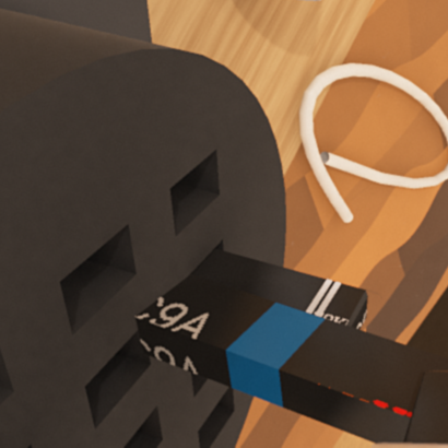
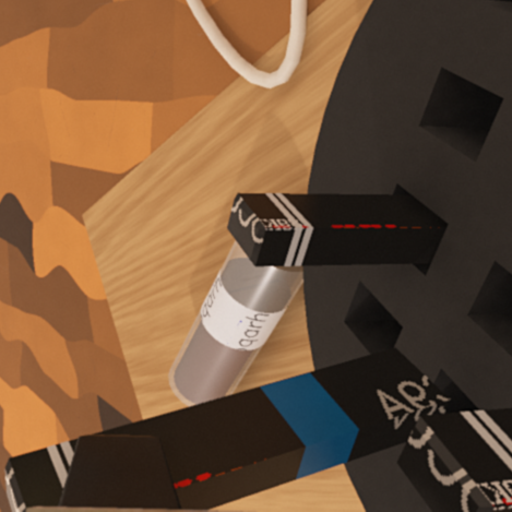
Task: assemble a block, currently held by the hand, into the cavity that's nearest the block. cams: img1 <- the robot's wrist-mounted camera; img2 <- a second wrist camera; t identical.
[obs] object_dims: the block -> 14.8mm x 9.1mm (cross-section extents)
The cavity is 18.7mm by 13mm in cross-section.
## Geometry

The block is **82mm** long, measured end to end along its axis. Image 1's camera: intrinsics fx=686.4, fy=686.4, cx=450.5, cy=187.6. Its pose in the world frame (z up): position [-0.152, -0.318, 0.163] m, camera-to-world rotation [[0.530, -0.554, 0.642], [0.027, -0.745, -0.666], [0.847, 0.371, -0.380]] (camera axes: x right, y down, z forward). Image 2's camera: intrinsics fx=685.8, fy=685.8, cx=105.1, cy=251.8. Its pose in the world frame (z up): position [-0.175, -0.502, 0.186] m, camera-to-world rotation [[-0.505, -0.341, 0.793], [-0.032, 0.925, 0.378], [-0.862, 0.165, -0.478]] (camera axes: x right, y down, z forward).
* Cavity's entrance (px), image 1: [101, 277]
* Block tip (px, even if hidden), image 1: [164, 311]
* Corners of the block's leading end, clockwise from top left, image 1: [135, 316], [184, 279], [189, 307], [142, 345]
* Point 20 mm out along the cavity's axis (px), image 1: [196, 305]
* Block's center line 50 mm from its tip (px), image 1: [388, 391]
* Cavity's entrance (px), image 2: [457, 423]
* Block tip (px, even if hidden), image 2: [418, 387]
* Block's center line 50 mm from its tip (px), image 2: [193, 458]
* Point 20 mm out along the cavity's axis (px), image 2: [372, 430]
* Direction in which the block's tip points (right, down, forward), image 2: [0.93, -0.18, 0.32]
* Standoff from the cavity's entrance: 10.4 mm
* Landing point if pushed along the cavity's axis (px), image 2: [462, 384]
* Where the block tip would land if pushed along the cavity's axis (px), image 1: [117, 297]
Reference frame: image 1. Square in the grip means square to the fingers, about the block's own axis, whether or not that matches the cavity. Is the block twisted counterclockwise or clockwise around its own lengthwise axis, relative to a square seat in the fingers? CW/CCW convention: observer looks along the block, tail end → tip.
Clockwise
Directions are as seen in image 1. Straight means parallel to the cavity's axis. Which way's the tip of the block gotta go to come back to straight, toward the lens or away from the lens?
Toward
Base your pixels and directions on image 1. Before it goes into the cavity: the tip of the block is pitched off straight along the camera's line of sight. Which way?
Away from the lens
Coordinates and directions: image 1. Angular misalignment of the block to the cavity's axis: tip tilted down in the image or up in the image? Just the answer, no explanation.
Up
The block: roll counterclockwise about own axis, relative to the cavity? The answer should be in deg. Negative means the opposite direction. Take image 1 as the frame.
-2.0
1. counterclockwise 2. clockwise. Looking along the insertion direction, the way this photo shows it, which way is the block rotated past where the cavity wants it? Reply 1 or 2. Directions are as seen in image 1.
2
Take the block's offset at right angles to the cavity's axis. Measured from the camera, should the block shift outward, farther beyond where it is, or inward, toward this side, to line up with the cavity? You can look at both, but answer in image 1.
Inward
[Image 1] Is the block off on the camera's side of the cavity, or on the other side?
the other side
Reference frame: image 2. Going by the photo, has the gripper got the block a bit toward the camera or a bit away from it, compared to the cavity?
A bit toward the camera, 3.6 mm.
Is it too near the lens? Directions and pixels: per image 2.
Yes
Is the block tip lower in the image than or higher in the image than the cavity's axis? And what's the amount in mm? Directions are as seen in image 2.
Higher, 7.5 mm
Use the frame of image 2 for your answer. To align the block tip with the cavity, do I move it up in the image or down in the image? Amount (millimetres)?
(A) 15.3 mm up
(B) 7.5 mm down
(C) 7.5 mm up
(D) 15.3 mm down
B
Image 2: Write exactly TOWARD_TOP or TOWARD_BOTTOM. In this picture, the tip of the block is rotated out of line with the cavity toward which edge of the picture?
TOWARD_TOP
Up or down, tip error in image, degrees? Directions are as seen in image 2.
Up 10.7°
